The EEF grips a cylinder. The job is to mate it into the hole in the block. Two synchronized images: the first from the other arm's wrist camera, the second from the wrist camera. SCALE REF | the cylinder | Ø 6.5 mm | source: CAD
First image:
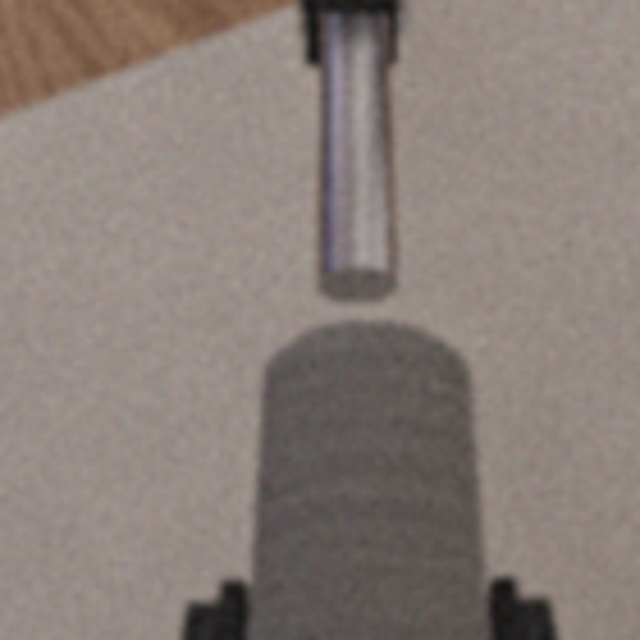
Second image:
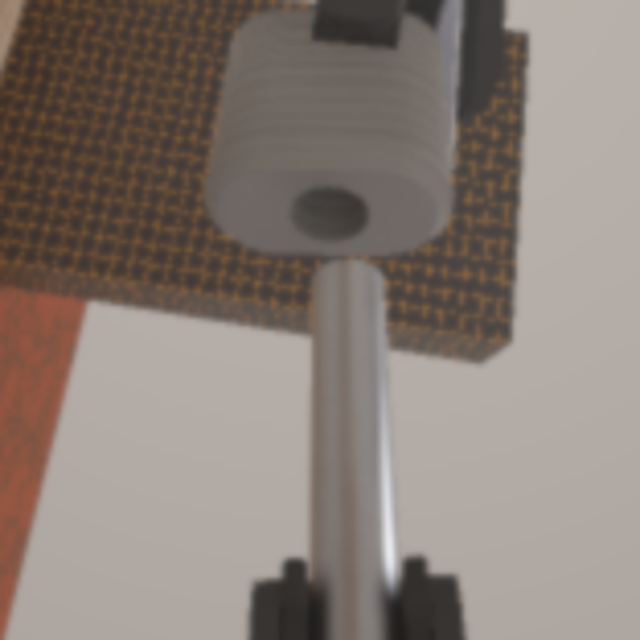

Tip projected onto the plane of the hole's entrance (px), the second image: [349, 219]
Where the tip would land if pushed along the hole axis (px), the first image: [357, 375]
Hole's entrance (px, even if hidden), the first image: [365, 386]
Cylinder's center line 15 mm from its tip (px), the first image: [356, 122]

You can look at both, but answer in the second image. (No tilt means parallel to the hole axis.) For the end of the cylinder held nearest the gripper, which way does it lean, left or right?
right

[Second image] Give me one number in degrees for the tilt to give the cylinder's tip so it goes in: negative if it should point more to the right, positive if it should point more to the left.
-3°
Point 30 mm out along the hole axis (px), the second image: [311, 556]
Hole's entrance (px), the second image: [329, 214]
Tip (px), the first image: [357, 286]
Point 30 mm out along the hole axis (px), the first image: [363, 69]

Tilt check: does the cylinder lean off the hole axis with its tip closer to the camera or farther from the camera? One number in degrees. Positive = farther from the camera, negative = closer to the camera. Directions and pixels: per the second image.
0

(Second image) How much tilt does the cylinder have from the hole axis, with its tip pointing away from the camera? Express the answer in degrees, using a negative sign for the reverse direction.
0
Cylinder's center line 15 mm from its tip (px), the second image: [351, 450]
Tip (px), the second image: [347, 282]

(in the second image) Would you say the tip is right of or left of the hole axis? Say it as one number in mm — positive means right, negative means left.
1.9

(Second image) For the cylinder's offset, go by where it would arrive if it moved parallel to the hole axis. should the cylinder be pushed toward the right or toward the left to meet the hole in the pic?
toward the left

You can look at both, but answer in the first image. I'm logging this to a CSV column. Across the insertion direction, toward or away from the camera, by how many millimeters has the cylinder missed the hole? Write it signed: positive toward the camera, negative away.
1.9
